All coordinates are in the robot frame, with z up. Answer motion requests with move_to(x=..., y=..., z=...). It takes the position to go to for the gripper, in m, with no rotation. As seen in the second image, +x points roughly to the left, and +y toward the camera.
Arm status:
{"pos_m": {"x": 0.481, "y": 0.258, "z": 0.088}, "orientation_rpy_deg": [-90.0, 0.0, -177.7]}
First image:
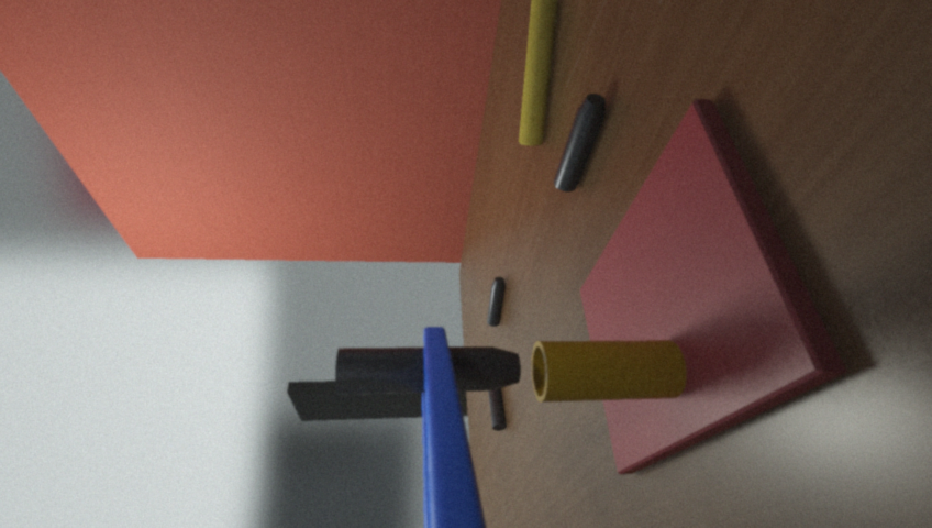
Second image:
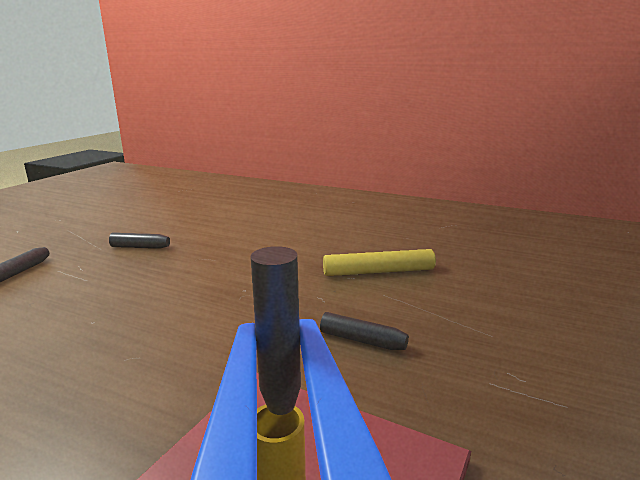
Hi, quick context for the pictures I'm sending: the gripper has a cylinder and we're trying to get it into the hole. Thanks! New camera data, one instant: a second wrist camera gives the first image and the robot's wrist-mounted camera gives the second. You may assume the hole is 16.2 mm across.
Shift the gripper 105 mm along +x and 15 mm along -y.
move_to(x=0.586, y=0.243, z=0.088)
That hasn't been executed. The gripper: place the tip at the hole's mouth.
move_to(x=0.483, y=0.257, z=0.081)
